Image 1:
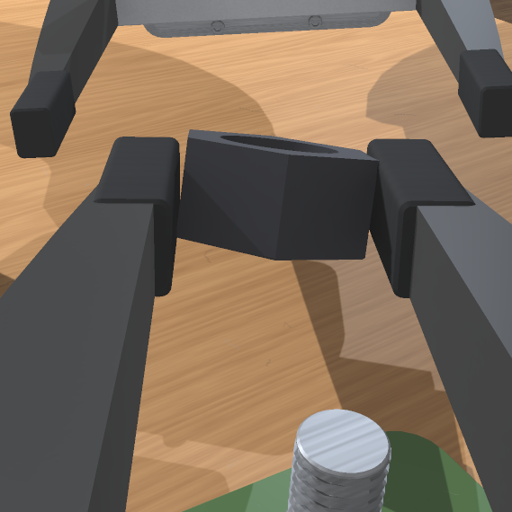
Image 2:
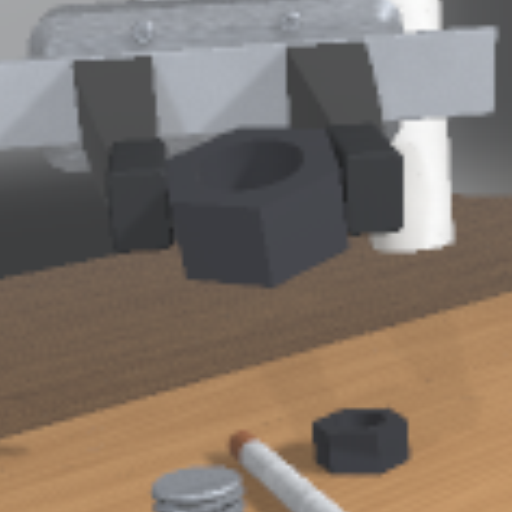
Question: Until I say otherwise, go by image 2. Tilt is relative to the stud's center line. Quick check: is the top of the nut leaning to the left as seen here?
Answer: Yes.
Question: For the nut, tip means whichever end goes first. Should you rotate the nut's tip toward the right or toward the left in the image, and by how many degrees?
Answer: Toward the left, 4°
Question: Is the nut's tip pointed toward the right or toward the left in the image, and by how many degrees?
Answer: Toward the right, 4°
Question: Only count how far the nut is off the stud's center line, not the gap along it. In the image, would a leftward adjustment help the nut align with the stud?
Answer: Yes
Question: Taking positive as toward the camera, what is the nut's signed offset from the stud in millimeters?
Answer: -1.6 mm
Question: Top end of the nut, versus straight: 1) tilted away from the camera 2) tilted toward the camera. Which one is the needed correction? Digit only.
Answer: 1
